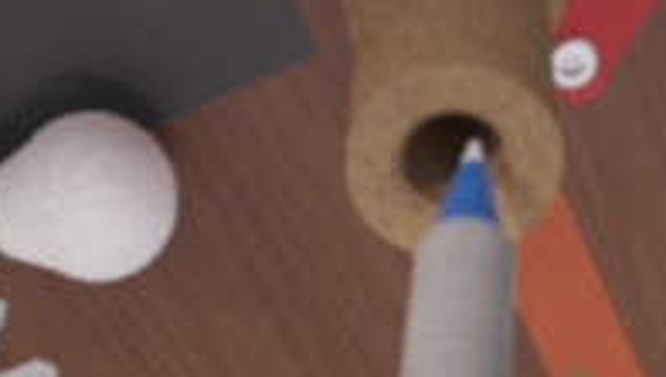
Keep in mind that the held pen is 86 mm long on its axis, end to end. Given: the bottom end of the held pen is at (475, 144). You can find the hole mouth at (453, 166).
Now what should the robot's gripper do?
Swing the held pen's rear end 3° right and 5° closer to the camera, pivoting on its leading end. Shift the held pen 2.0 mm left and 2.3 mm farther from the camera. Then push it straight in.
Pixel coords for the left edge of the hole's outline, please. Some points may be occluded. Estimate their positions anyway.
(400, 167)
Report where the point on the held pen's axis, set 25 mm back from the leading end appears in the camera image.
(460, 325)
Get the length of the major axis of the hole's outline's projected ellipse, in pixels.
106 px
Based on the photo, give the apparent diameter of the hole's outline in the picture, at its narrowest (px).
94 px
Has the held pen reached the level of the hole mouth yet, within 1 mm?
Yes
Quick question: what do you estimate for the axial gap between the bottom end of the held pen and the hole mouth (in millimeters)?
0.2 mm
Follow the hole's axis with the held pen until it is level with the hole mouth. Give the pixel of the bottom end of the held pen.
(475, 143)
